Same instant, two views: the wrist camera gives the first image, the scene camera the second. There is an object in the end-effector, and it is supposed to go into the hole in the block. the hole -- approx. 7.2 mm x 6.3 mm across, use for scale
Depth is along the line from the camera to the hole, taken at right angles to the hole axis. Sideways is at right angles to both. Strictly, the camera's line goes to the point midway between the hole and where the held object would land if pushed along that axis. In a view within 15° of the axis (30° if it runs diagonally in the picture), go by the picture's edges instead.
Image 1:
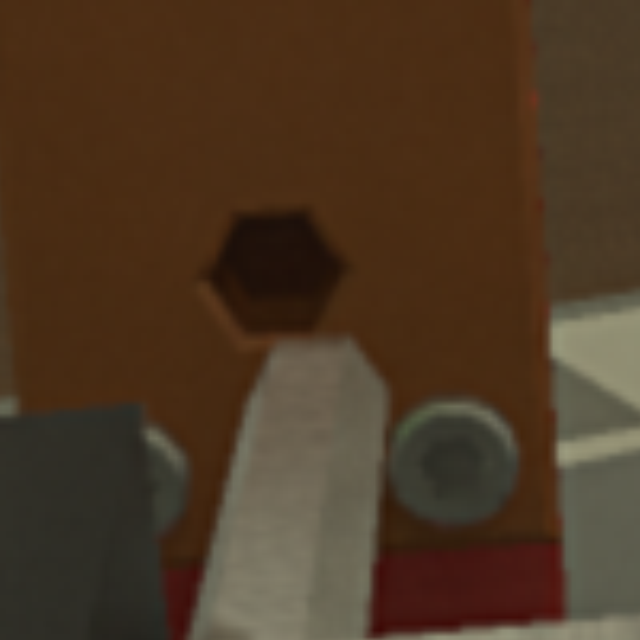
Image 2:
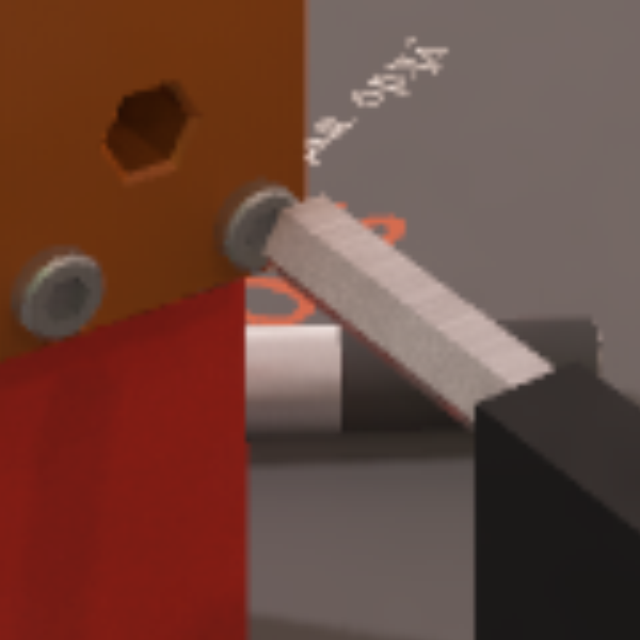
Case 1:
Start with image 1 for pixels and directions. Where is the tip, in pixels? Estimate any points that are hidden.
(318, 395)
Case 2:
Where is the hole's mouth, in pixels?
(275, 278)
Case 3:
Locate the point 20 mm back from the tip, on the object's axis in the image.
(295, 527)
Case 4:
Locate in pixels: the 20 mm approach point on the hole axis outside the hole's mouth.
(261, 392)
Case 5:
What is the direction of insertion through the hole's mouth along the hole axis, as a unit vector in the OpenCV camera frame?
[-0.02, -0.16, 0.99]
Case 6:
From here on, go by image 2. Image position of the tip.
(300, 236)
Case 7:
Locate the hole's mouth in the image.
(151, 132)
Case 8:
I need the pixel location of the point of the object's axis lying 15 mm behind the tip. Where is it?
(423, 330)
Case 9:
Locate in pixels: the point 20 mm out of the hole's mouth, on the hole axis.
(306, 252)
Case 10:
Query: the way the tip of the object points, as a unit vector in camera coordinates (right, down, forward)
[-0.56, -0.36, 0.74]
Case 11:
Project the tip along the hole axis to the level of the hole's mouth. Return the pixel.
(180, 143)
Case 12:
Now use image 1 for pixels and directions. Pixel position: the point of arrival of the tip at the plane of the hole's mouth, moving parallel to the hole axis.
(324, 305)
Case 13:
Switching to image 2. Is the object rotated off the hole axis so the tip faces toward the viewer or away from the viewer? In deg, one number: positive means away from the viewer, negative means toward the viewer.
2.1
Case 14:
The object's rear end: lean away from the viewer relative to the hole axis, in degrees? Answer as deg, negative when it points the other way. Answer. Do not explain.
-2.1
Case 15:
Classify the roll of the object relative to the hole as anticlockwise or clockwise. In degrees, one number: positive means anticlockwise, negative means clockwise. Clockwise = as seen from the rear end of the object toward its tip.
1.8
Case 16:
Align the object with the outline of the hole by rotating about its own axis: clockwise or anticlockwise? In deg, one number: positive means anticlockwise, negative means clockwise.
-1.8
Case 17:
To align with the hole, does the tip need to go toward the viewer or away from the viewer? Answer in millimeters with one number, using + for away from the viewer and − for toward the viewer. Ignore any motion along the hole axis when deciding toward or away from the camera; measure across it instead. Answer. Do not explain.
-2.8
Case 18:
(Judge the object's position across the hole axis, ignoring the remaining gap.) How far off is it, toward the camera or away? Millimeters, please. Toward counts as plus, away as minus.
-2.8 mm
